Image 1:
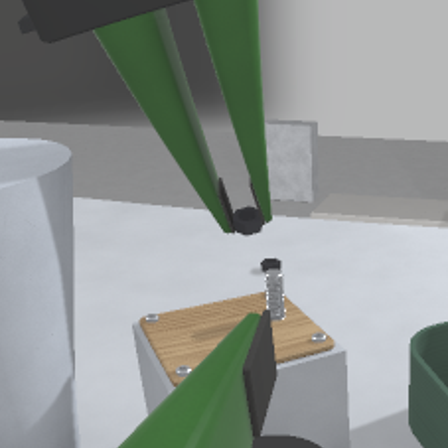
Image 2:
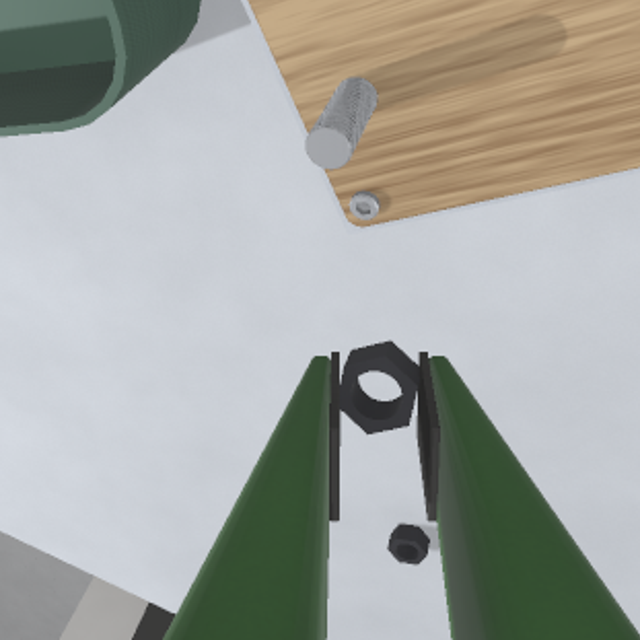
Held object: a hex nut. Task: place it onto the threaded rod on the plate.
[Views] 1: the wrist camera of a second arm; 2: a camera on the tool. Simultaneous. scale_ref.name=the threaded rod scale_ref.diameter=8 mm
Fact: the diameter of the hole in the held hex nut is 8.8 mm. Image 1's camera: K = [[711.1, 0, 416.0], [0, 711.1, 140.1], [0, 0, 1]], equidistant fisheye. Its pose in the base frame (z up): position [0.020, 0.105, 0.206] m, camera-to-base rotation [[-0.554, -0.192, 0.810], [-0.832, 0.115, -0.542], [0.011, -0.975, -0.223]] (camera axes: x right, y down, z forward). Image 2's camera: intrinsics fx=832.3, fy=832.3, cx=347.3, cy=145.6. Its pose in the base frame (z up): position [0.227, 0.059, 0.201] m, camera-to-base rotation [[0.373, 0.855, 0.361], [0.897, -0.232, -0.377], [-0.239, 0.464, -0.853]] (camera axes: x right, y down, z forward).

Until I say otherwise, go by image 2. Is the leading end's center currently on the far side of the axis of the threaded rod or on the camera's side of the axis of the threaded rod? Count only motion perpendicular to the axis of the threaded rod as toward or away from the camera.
Far side
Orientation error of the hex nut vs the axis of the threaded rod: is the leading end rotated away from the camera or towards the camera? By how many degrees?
18° away
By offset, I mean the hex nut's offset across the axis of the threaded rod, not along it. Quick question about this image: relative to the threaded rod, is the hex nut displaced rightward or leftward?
It's displaced rightward.
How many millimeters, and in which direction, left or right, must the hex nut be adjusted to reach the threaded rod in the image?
22.5 mm, left
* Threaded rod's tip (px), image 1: (273, 272)
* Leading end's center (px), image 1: (248, 227)
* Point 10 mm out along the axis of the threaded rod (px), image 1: (271, 250)
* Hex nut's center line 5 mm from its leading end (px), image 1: (247, 218)
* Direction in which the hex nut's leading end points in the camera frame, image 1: [-0.03, 0.86, 0.51]
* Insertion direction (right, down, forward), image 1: [-0.01, 0.97, 0.22]
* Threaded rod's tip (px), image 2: (327, 149)
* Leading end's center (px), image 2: (382, 377)
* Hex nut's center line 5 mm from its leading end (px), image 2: (378, 390)
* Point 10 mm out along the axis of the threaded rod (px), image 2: (310, 180)
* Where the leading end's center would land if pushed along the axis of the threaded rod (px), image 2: (389, 355)
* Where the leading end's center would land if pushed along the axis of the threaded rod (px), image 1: (249, 238)
